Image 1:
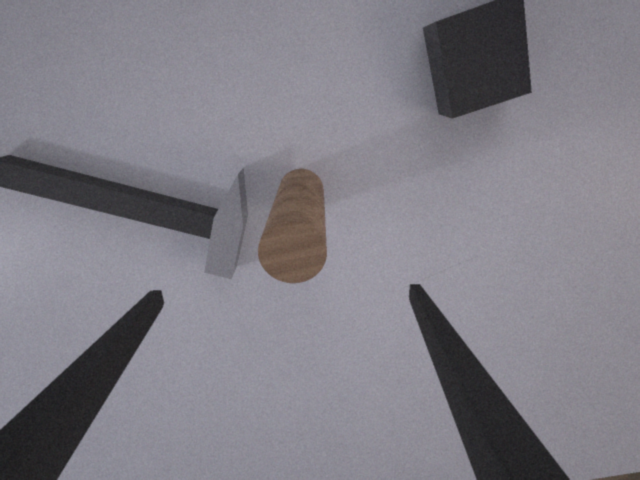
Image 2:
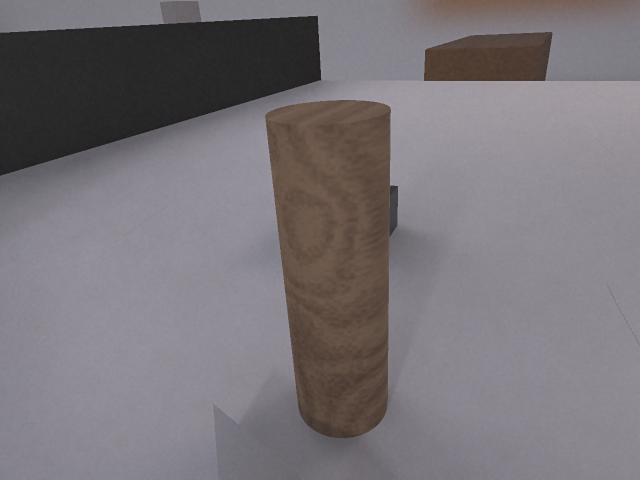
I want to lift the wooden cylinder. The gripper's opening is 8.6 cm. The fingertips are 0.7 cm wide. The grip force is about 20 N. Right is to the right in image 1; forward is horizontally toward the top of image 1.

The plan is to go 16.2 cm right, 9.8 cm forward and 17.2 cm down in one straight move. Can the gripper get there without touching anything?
No
